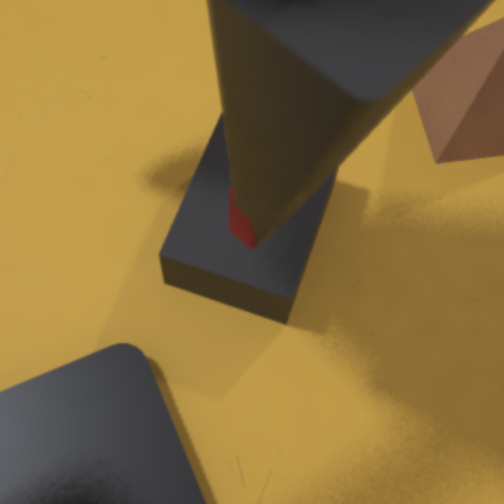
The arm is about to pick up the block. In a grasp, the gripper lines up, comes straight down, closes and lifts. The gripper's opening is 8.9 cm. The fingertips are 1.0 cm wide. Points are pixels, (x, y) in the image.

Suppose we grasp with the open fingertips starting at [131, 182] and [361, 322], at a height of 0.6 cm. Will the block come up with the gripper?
Yes
